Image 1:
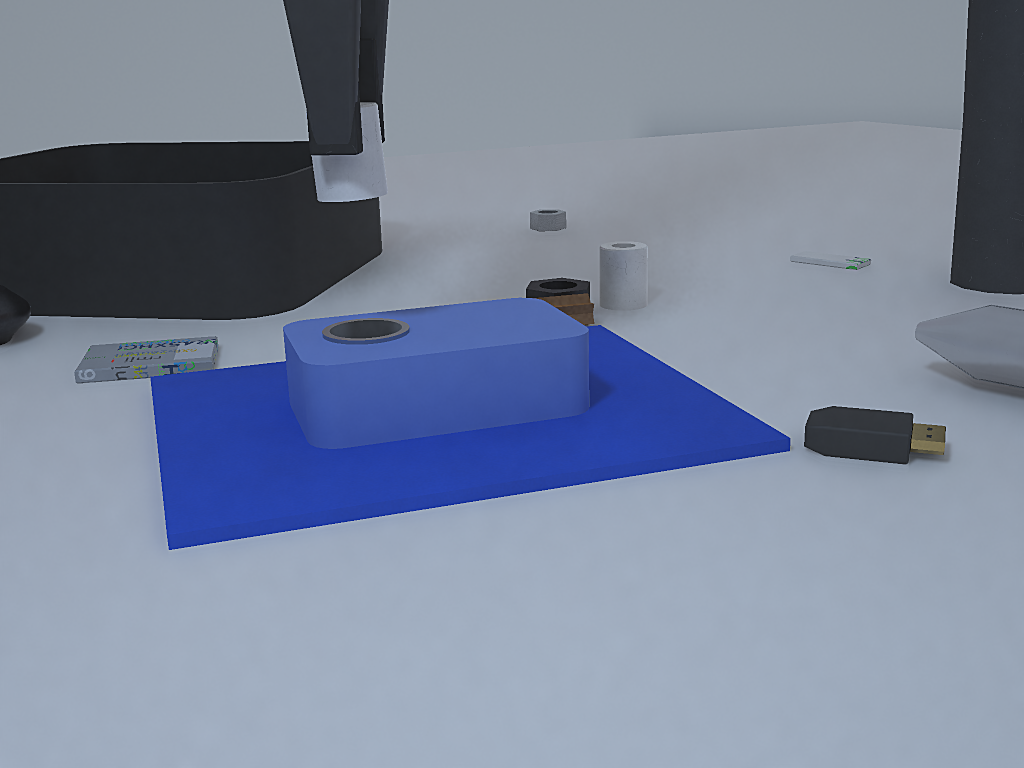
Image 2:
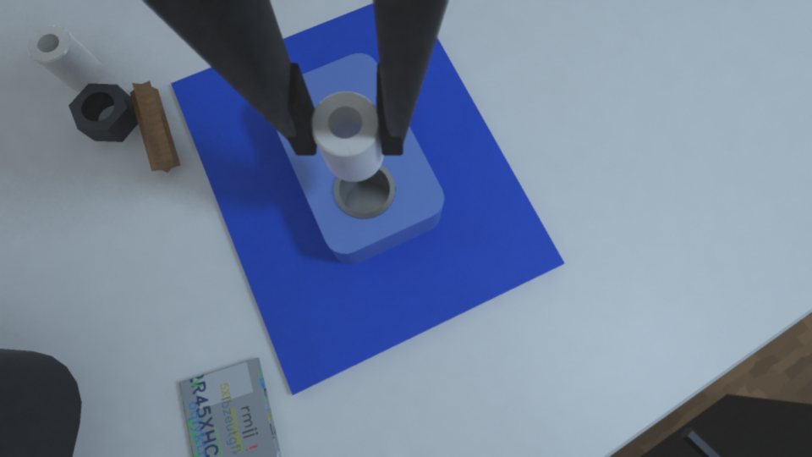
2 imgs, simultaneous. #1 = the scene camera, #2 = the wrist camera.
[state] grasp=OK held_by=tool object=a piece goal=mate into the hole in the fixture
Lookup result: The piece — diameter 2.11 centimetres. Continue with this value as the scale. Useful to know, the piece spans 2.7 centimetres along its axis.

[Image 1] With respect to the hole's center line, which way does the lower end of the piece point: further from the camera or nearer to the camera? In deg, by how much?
1 degree nearer

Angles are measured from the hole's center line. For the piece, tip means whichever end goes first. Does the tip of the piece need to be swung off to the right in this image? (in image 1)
No.

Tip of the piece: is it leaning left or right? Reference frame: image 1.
Right.
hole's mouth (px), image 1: (365, 328)
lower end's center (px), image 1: (352, 196)
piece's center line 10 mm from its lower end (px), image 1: (348, 162)
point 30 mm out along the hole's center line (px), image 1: (359, 233)
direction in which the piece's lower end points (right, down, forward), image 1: [0.08, 0.95, 0.30]
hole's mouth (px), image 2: (364, 188)
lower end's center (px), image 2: (354, 153)
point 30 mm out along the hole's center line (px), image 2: (357, 162)
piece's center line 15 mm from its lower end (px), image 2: (349, 137)
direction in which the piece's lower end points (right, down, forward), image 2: [0.00, 0.20, 0.98]
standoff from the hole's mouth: 41 mm
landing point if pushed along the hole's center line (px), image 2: (363, 191)
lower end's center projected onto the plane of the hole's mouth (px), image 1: (362, 328)

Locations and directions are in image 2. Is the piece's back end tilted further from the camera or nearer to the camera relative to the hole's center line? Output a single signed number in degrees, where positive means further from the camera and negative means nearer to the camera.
-3

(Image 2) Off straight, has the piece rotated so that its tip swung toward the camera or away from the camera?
Away from the camera
